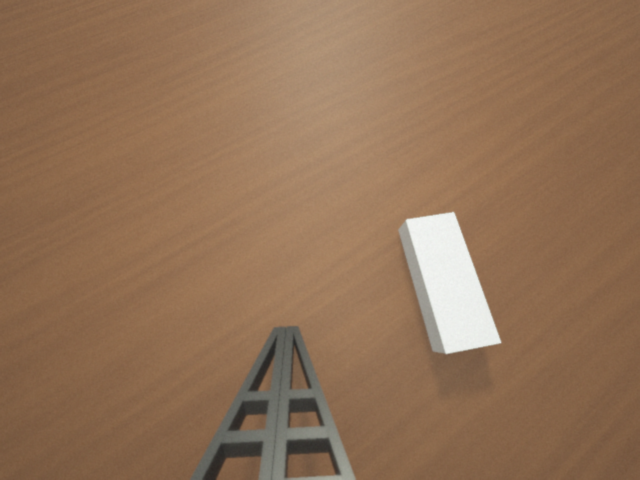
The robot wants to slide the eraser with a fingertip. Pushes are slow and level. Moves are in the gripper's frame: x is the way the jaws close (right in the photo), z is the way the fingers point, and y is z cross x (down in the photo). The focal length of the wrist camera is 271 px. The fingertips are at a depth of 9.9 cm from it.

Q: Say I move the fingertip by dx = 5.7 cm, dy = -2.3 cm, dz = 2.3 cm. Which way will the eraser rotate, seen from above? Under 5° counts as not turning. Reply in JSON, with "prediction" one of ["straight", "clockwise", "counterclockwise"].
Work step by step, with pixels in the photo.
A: The push goes from (286, 332) to (424, 243).
In the photo, it goes mostly right.
The center of mass is at (443, 279).
The push's line passes above the center of mass.
Pushing right, above the center of mass, turns it clockwise.
Answer: {"prediction": "clockwise"}

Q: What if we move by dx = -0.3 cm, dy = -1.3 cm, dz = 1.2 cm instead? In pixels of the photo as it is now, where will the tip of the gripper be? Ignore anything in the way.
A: (279, 284)
